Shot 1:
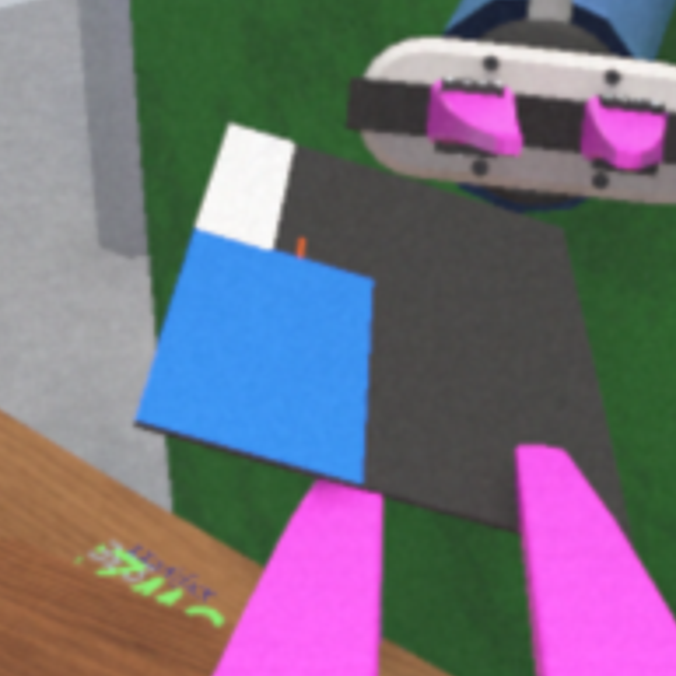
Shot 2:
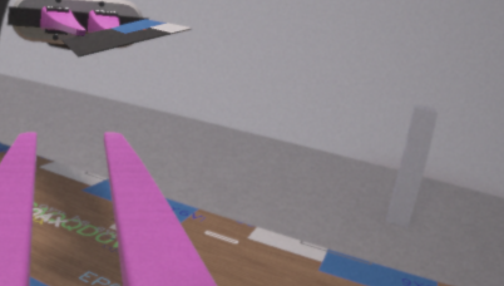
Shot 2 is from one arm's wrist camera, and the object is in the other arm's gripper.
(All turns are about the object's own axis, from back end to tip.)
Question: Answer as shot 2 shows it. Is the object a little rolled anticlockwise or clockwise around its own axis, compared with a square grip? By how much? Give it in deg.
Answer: 18.7 degrees anticlockwise
